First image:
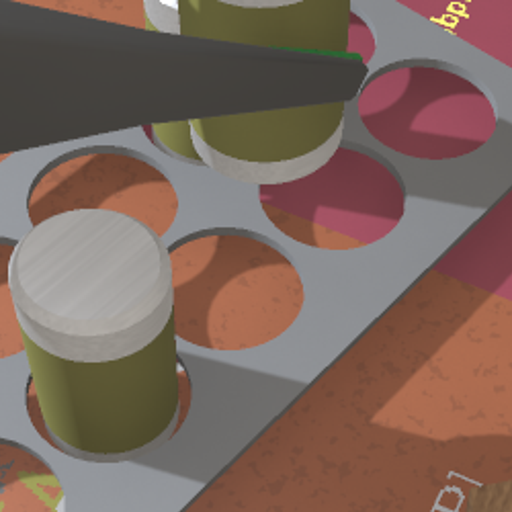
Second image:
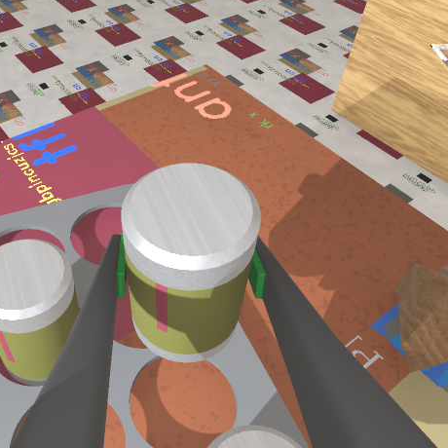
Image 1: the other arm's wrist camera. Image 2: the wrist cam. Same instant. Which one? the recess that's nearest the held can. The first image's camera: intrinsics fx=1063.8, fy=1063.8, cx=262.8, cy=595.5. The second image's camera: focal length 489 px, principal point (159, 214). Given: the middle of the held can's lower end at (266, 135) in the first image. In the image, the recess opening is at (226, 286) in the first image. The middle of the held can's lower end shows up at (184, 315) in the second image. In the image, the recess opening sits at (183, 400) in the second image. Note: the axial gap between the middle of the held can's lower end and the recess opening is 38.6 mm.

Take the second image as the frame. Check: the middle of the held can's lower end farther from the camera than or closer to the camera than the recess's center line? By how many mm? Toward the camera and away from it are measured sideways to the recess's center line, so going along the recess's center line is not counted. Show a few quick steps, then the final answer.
The second image: lower end at (184, 315), recess at (183, 400)
The first image: lower end at (266, 135), recess at (226, 286)
Let g be the gap along the axis, d the offset away from the second image's camera, and s the offset to the right in the second image
s ≈ -2.8 mm
In the second image it looks 23.0 mm out along the axis: 0.38 g + 0.93 d + 0.02 s = 23.0
In the first image it looks 29.6 mm out along the axis: 0.65 g + 0.26 d - 0.71 s = 29.6
Solving: g = 38.9 mm, d = 8.9 mm
So: 8.9 mm farther
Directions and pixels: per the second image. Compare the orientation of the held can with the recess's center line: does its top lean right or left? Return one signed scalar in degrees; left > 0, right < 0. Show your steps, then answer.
Lower end at (184, 315)
30 mm back along its center line: (188, 256)
If it were straight, that would be at (191, 251)
The difference has a component of 2.9 px left
At about 4.06 px/mm, that's 2.9 / 4.06 = 0.7 mm
Its top leans asin(0.7 / 30) = 1° that way, so its lower end points right
So: 1
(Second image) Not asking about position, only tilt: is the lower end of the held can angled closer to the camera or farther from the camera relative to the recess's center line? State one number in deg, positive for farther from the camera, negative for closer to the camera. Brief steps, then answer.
If it were straight, the held can would be seen about 31° from end-on
It's seen about 28° from end-on
Its top leans 31 - 28 = 3° closer to the camera, so its lower end points farther from the camera
So: 3
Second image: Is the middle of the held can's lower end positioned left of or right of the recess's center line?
left
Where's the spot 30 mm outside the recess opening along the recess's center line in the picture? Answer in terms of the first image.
(228, 188)
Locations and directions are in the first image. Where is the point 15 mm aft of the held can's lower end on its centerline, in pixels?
(265, 71)
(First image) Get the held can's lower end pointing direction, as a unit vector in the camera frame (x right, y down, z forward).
[0.02, 0.42, 0.91]
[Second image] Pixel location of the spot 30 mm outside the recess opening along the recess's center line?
(188, 359)
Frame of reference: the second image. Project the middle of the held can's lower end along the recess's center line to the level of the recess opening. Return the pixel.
(178, 373)
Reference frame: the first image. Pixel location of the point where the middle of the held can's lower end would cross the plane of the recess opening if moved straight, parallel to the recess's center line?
(259, 268)
